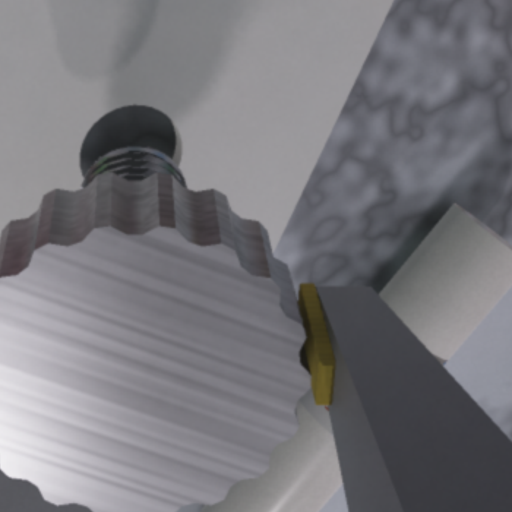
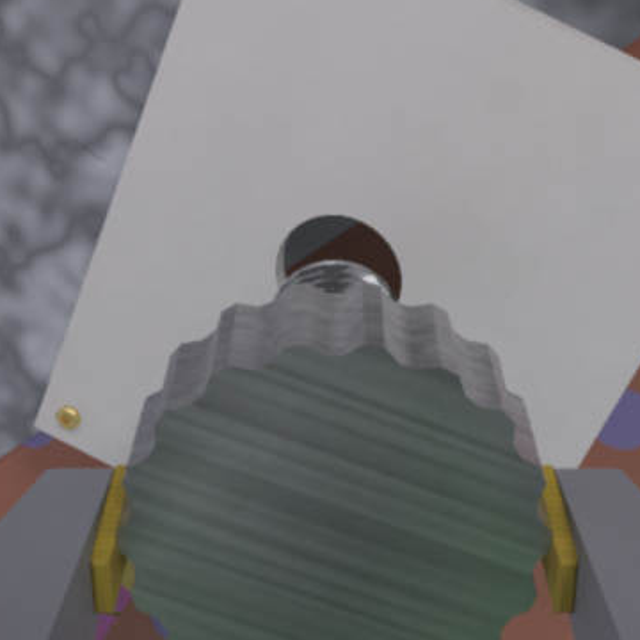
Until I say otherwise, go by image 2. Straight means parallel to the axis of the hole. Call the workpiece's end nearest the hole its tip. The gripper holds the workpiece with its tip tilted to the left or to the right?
The tip is tilted to the left.
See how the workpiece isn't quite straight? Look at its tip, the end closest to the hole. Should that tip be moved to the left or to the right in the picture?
Right
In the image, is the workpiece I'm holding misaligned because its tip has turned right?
No
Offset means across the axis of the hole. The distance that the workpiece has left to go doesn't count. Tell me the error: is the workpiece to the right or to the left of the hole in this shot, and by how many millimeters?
To the right, 3.8 millimeters
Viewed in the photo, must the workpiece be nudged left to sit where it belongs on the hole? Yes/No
Yes
